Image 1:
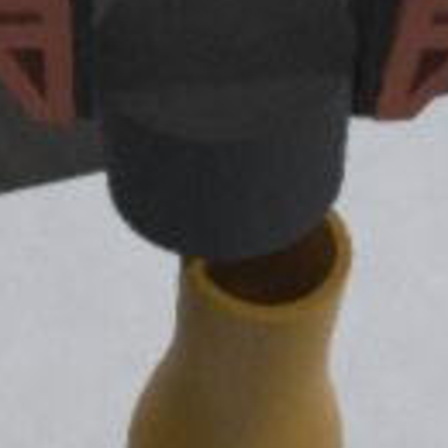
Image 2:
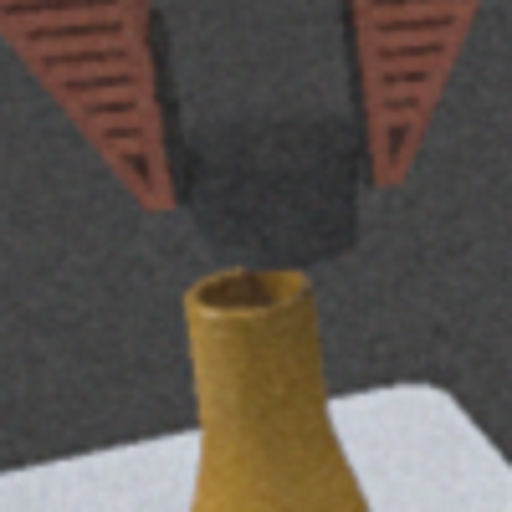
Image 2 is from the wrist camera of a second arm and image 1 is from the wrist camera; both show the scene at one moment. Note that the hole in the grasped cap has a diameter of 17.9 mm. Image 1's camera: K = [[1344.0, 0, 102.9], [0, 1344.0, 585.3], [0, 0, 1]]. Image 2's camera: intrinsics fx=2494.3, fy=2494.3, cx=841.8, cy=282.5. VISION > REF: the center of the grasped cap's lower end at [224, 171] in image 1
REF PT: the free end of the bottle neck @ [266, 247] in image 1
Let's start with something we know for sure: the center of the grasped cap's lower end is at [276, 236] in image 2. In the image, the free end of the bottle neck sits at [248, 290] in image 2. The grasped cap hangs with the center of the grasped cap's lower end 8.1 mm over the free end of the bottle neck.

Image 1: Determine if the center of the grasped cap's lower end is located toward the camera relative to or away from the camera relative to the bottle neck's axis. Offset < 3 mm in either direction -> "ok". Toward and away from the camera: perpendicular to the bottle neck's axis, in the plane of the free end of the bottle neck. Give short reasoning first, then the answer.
Image 1: lower end at [224, 171], bottle neck at [266, 247]
Image 2: lower end at [276, 236], bottle neck at [248, 290]
Let g be the gap along the axis, d the offset away from image 1's camera, and s the offset to the right in image 1
s ≈ -4.8 mm
In image 1 it looks 6.1 mm out along the axis: 0.61 g + 0.8 d + 0.02 s = 6.1
In image 2 it looks 6.6 mm out along the axis: 0.93 g - 0.37 d + 0.07 s = 6.6
Solving: g = 8.1 mm, d = 1.6 mm
Answer: ok
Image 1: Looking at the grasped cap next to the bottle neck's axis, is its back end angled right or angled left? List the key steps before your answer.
Lower end at [224, 171]
10 mm back along its center line: [223, 85]
If it were straight, that would be at [232, 91]
The difference has a component of 10.3 px left
At about 11.83 px/mm, that's 10.3 / 11.83 = 0.9 mm
Its back end leans asin(0.9 / 10) = 5° that way, so its lower end points right
Answer: left
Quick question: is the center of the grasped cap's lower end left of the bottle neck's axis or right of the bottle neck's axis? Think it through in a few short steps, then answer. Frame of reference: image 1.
Lower end at [224, 171], bottle neck at [266, 247]
Gap along the axis ≈ 8.1 mm
Pushed straight on, it lands at [218, 227]
Its miss has a component of 50.0 px left
Scale that way ≈ 10.38 px/mm
Offset = 50.0 / 10.38 = 4.8 mm
Answer: left
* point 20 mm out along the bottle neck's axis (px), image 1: [290, 97]
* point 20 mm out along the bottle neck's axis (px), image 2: [230, 148]
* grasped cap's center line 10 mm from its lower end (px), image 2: [273, 166]
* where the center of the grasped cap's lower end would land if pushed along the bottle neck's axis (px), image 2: [283, 293]
